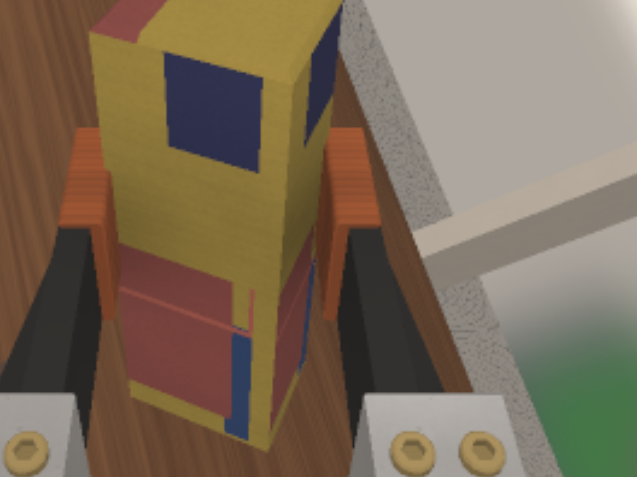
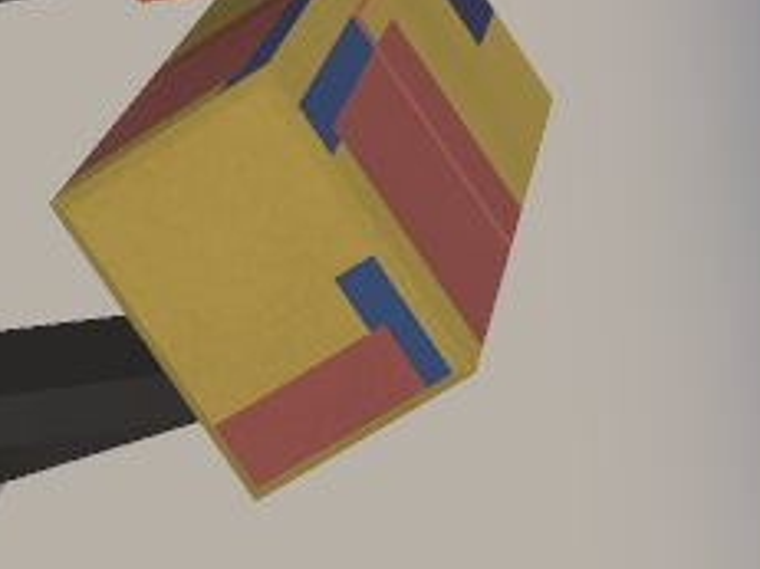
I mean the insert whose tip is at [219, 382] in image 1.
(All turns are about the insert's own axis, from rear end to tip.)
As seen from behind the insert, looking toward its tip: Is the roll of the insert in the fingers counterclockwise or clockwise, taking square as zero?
clockwise
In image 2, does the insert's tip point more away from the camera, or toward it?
toward
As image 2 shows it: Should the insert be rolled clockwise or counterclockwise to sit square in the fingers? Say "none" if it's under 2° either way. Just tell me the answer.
clockwise
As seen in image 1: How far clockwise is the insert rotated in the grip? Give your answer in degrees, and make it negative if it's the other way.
23.5
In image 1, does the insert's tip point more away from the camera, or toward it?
away
